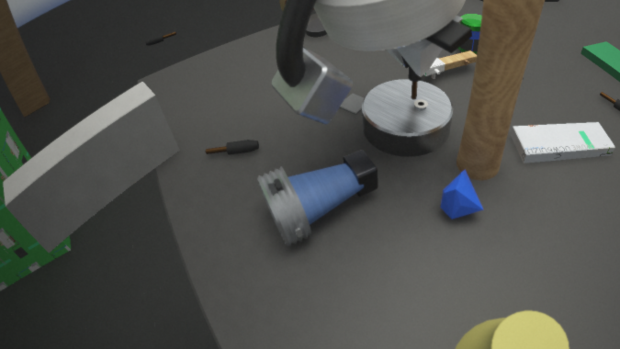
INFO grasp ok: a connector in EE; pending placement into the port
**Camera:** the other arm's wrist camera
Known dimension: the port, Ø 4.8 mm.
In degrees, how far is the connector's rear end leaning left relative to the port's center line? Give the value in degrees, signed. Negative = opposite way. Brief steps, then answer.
Tip at (413, 98)
20 mm back along its center line: (415, 75)
If it were straight, that would be at (415, 75)
The difference has a component of 0.3 px left
At about 1.45 px/mm, that's 0.3 / 1.45 = 0.2 mm
Its rear end leans asin(0.2 / 20) = 1° that way, so its tip points right
Final answer: +1

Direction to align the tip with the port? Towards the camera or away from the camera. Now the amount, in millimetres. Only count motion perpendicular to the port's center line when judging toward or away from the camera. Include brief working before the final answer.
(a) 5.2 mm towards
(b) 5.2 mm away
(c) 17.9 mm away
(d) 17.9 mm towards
Tip at (413, 98), port at (421, 103)
Gap along the axis ≈ 0.2 mm
Pushed straight in, it lands at (413, 98)
Its miss has a component of 4.4 px away from the camera
Scale that way ≈ 0.84 px/mm
Offset = 4.4 / 0.84 = 5.2 mm
Final answer: a
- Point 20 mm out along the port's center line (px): (422, 80)
